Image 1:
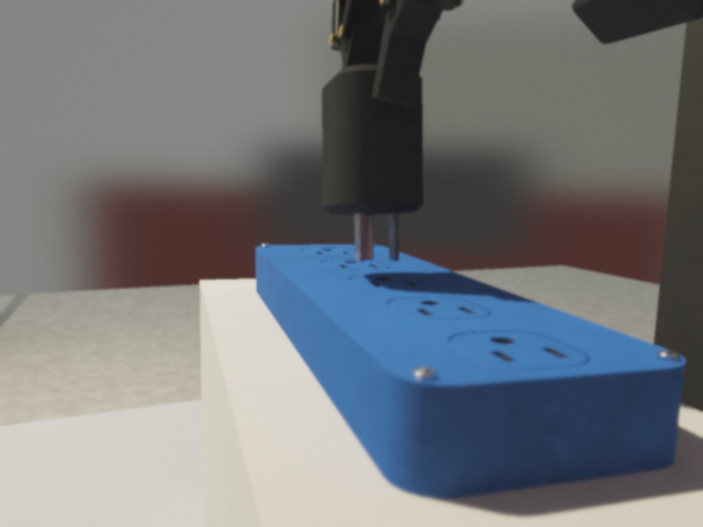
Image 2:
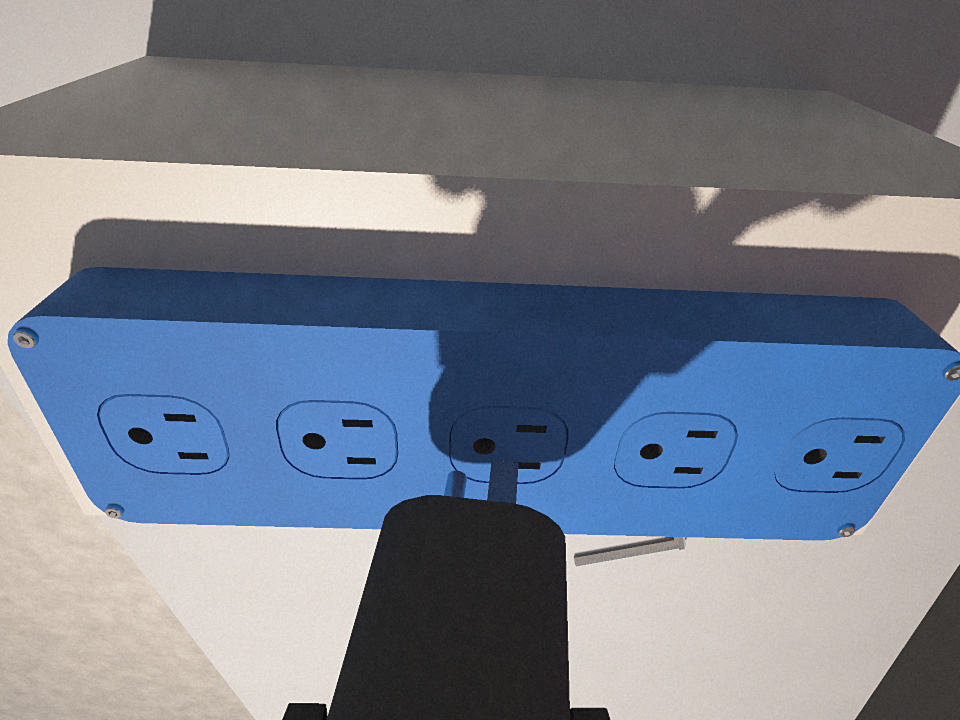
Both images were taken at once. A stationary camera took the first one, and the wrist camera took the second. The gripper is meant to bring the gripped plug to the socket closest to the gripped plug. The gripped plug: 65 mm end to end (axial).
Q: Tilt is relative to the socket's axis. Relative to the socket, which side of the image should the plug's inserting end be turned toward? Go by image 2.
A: Left

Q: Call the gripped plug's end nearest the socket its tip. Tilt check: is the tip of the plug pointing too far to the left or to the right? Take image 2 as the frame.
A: right

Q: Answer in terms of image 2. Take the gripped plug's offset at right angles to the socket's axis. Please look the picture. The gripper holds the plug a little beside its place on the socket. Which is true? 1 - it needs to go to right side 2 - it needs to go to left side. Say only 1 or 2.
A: 1

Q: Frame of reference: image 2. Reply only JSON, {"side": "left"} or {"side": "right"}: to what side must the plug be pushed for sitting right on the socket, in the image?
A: {"side": "right"}

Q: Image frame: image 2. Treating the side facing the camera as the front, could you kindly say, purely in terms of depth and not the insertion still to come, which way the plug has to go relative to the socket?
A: Toward the front
